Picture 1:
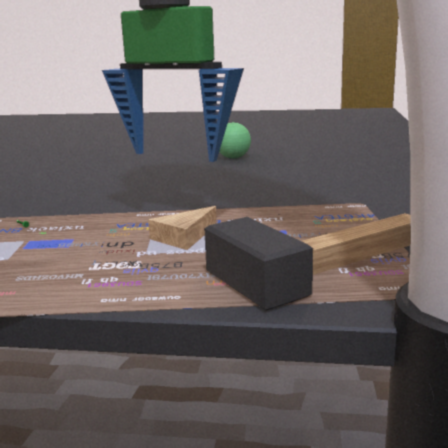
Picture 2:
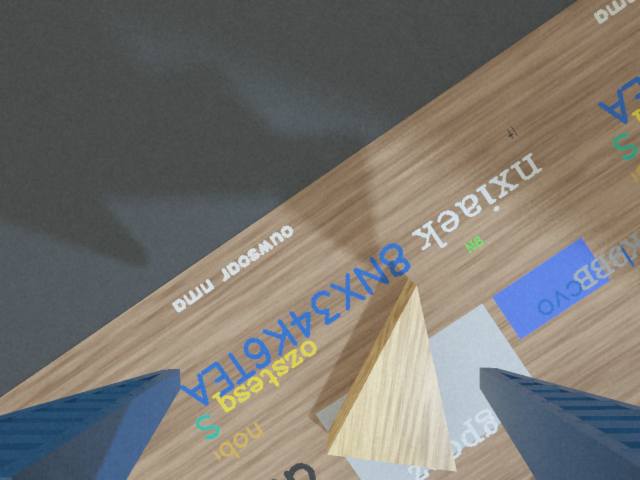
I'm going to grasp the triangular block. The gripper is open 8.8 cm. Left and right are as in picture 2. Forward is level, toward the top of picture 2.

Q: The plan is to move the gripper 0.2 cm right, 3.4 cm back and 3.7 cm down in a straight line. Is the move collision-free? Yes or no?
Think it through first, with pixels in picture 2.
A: Path of the gripper's tip: (329, 378) to (332, 437)
Height above the table: 7.3 cm to 3.6 cm
Nothing is in the way.
Answer: Yes
